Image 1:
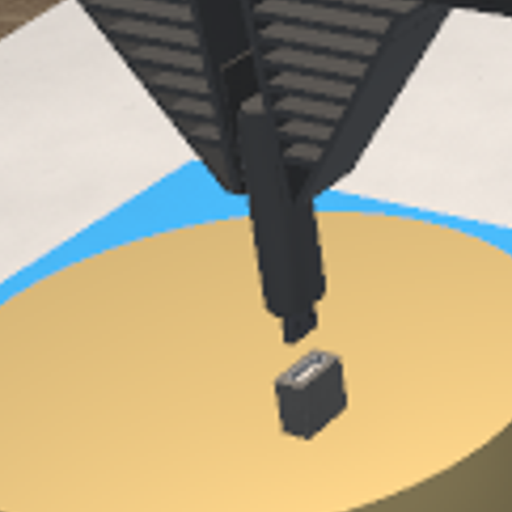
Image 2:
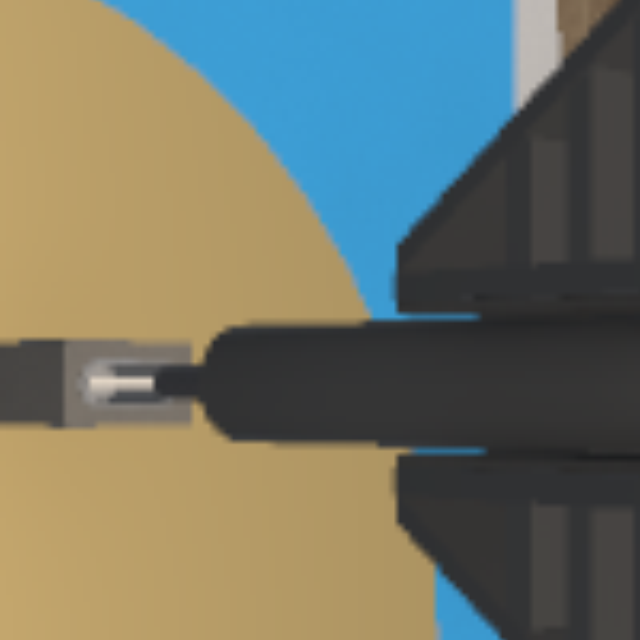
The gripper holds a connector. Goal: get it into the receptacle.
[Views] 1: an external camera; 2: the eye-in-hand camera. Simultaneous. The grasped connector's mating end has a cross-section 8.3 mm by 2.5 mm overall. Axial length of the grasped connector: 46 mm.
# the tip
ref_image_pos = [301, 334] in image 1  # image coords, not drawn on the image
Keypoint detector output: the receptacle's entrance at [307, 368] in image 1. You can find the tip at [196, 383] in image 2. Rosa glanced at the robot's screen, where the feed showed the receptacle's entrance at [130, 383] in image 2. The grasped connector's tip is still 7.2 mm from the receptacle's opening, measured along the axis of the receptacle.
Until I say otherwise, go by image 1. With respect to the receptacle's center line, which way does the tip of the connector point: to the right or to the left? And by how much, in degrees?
0 deg
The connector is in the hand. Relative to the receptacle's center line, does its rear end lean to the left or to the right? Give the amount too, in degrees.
0 deg
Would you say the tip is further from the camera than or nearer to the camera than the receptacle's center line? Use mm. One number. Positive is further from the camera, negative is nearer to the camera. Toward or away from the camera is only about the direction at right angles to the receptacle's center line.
-0.1
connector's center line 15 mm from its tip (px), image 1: [290, 261]
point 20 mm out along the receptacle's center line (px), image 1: [292, 272]
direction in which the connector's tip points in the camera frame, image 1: [0.03, 0.89, 0.46]
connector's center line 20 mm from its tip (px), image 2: [399, 383]
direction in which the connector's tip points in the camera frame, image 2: [-0.74, 0.00, 0.67]
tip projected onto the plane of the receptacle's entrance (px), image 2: [132, 383]
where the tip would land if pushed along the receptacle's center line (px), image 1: [307, 368]
